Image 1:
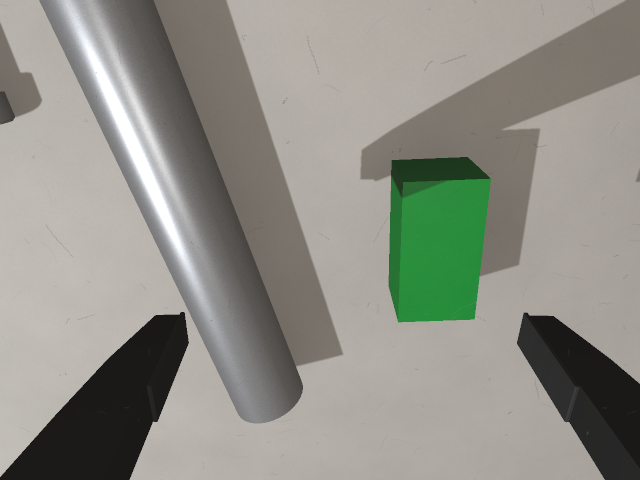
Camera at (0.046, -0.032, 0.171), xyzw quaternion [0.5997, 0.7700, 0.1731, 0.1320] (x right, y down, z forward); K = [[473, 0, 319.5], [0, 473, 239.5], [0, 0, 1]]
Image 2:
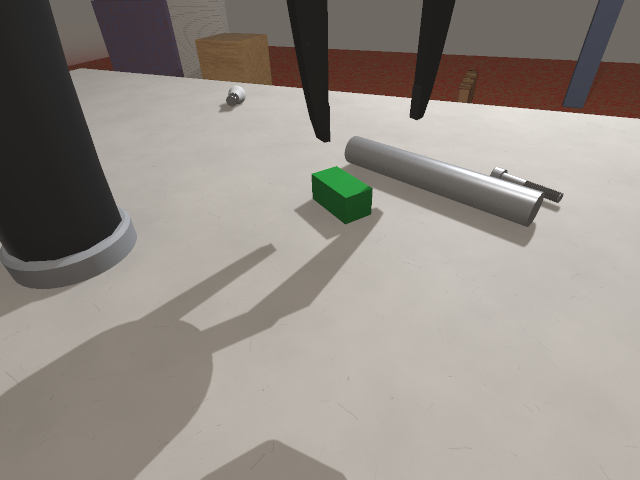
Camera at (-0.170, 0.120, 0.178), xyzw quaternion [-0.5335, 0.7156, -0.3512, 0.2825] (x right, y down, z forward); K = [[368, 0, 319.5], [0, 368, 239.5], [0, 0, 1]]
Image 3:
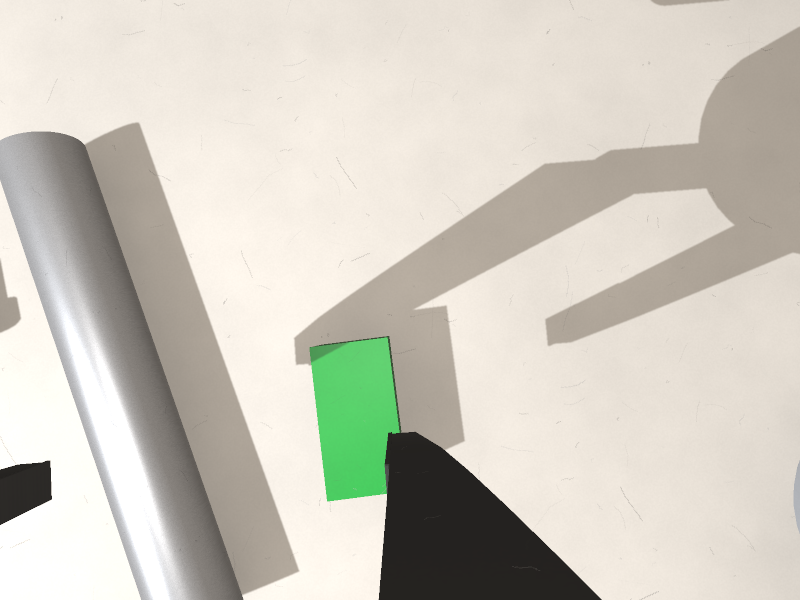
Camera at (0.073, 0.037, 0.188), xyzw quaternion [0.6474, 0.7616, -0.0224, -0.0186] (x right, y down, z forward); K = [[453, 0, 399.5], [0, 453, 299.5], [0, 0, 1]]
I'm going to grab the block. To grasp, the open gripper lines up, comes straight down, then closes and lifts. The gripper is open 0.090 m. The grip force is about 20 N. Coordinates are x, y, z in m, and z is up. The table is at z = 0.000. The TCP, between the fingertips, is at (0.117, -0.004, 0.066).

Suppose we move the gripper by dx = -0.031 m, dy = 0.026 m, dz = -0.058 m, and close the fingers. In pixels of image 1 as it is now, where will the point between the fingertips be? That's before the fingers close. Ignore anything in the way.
(435, 178)

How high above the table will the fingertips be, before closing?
0.007 m

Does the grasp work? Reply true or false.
true

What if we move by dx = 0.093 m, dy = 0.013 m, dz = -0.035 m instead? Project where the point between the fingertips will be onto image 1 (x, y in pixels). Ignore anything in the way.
(316, 460)

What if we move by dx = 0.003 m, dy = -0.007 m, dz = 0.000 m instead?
(325, 330)

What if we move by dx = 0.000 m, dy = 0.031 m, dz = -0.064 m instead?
(417, 248)
